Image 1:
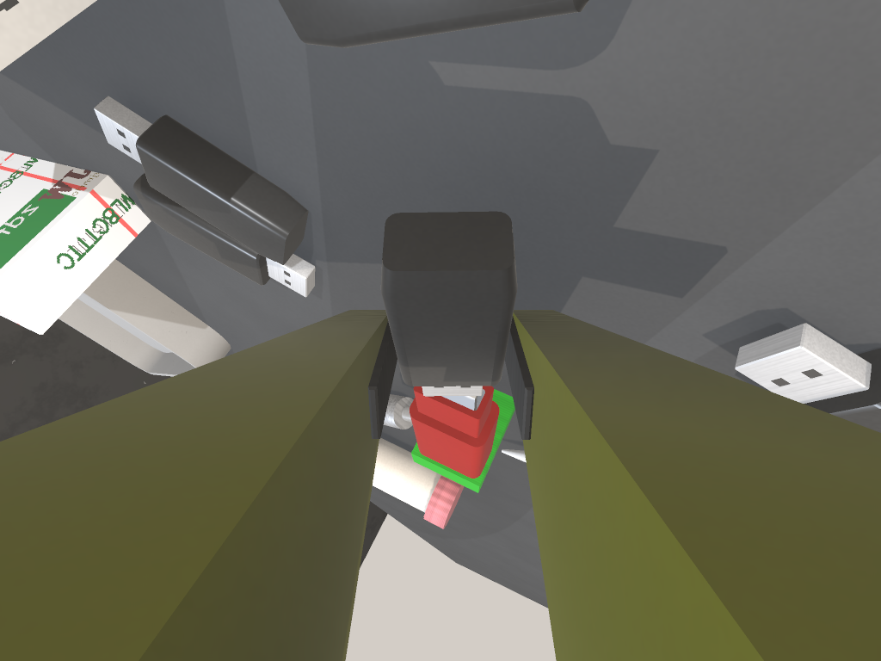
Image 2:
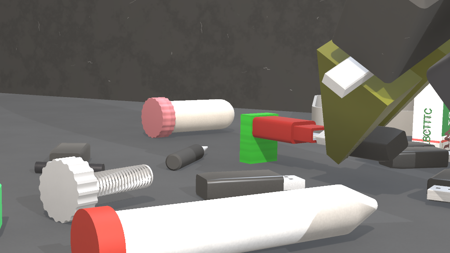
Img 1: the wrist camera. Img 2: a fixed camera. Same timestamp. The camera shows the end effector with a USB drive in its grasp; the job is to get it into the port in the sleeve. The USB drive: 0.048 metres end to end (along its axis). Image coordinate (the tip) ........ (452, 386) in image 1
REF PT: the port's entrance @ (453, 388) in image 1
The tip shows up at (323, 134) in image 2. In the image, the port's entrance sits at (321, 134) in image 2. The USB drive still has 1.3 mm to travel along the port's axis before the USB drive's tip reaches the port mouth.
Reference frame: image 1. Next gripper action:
Roll the USB drive 25.5° clockwise, as seen from its rear end. Then push it straight in.
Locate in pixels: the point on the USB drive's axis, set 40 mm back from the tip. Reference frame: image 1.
(449, 275)
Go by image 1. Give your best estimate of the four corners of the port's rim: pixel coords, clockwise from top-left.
(432, 367), (486, 390), (476, 411), (421, 387)
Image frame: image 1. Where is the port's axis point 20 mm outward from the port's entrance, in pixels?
(452, 345)
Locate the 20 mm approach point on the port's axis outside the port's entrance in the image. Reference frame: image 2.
(350, 139)
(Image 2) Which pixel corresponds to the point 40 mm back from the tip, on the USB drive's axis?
(384, 144)
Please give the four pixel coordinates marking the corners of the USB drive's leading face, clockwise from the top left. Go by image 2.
(314, 136), (329, 125), (331, 133), (317, 144)
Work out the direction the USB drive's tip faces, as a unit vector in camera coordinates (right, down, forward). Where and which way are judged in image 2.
[-0.63, -0.10, 0.77]
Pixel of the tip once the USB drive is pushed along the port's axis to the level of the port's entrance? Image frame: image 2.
(321, 134)
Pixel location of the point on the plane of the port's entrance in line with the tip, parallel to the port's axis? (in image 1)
(452, 388)
